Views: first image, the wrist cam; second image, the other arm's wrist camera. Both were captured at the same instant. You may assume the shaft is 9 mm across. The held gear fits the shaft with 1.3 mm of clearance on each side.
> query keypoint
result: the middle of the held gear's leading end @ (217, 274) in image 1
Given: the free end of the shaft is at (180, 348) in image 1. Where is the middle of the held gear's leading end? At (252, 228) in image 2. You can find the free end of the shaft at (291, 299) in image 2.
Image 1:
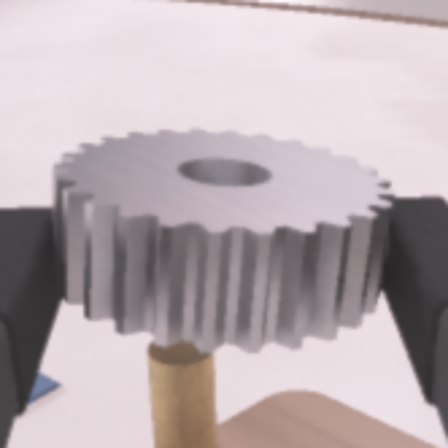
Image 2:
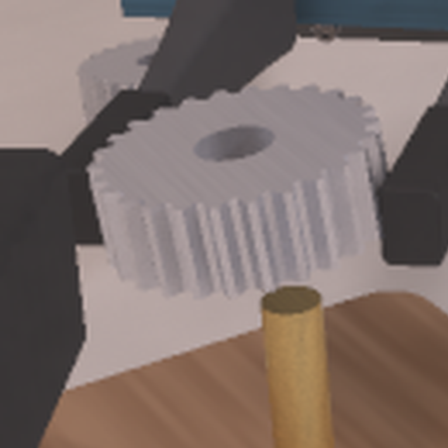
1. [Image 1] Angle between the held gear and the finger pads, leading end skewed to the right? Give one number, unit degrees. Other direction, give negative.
-5
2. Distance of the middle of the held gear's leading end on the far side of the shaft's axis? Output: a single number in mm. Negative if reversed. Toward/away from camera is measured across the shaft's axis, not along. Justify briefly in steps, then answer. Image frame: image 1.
Image 1: leading end at (217, 274), shaft at (180, 348)
Image 2: leading end at (252, 228), shaft at (291, 299)
Let g be the gap along the axis, d the offset away from image 1's camera, and s the offset to the right in image 1
s ≈ 5.1 mm
In image 1 it looks 9.1 mm out along the axis: 0.87 g + 0.49 d - 0.01 s = 9.1
In image 2 it looks 10.7 mm out along the axis: 0.88 g - 0.45 d + 0.14 s = 10.7
Solving: g = 11.0 mm, d = -0.8 mm
=> -0.8
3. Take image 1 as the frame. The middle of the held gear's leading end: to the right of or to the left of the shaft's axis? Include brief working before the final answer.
Leading end at (217, 274), shaft at (180, 348)
Gap along the axis ≈ 10.9 mm
Pushed straight on, it lands at (219, 349)
Its miss has a component of 38.7 px to the right
Scale that way ≈ 7.56 px/mm
Offset = 38.7 / 7.56 = 5.1 mm
=> right
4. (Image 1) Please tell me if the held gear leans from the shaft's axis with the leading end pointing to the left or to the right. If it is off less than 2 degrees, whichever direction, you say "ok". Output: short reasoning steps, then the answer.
Leading end at (217, 274)
10 mm back along its center line: (222, 200)
If it were straight, that would be at (215, 200)
The difference has a component of 7.8 px to the right
At about 8.16 px/mm, that's 7.8 / 8.16 = 1.0 mm
Its tail end leans asin(1.0 / 10) = 6° that way, so its leading end points to the left
=> left
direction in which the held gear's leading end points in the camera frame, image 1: [-0.07, 0.93, 0.36]
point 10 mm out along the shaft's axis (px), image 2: (285, 238)
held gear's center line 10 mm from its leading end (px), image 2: (239, 166)
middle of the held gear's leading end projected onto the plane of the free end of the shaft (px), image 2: (258, 295)
